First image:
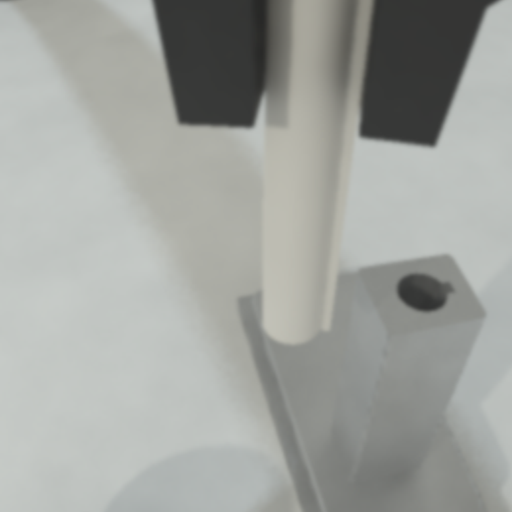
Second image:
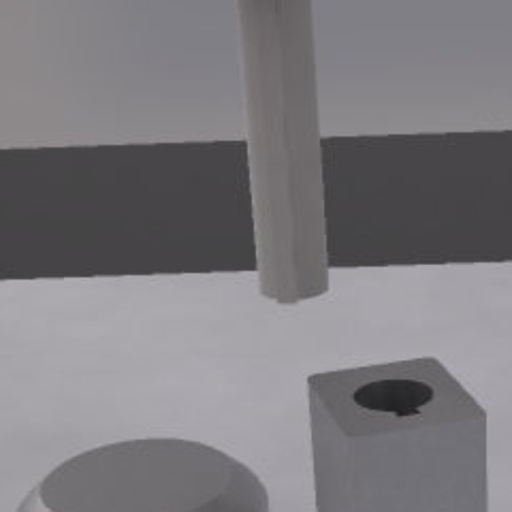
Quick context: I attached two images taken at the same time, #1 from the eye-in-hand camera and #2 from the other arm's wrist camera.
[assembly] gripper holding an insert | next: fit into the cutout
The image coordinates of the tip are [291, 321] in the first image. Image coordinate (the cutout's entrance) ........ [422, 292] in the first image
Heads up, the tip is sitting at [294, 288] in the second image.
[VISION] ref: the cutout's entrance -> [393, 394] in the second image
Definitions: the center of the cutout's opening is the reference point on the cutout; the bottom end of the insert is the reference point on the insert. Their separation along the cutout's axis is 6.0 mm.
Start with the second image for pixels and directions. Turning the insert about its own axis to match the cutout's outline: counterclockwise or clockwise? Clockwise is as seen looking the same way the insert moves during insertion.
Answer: counterclockwise
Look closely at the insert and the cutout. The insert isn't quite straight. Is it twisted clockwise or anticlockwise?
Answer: clockwise
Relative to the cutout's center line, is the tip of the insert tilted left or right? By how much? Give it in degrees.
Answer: 0°
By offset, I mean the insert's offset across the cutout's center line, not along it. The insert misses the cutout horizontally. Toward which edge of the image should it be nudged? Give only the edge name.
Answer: right
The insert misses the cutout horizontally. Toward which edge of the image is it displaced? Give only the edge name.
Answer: left
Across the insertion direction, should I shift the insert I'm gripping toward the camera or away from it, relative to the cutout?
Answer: I should shift it toward the camera.
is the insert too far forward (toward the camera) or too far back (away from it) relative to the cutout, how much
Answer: too far back, 26 mm
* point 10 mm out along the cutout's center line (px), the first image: [432, 255]
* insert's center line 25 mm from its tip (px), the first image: [298, 206]
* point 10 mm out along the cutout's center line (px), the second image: [390, 320]
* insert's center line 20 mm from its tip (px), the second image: [284, 148]
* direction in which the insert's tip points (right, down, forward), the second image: [0.03, 0.91, 0.41]
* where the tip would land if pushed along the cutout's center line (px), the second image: [297, 328]
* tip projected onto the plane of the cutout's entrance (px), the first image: [290, 343]
